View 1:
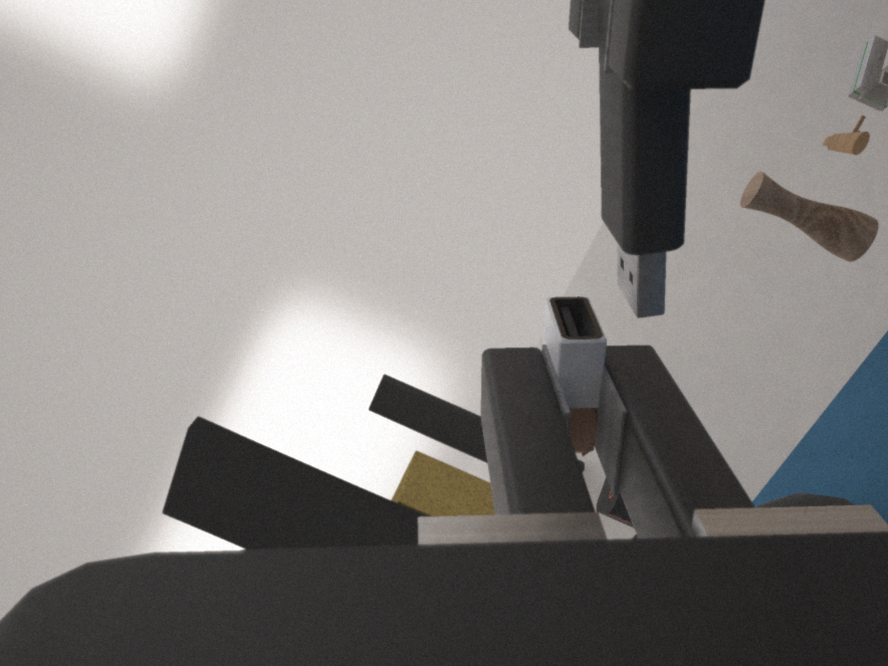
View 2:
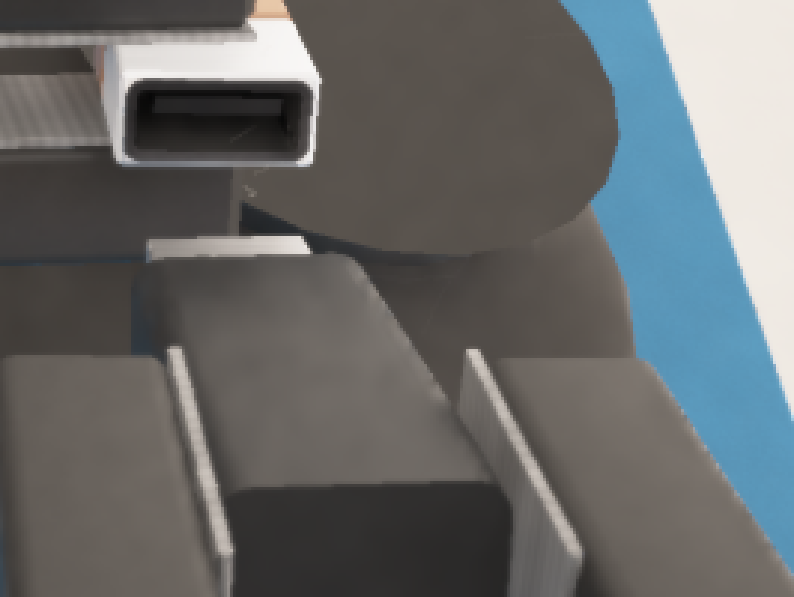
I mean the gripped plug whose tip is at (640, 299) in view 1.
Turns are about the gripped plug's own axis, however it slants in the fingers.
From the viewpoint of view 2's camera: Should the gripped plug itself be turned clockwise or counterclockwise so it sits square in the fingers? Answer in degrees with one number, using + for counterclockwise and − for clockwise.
-2
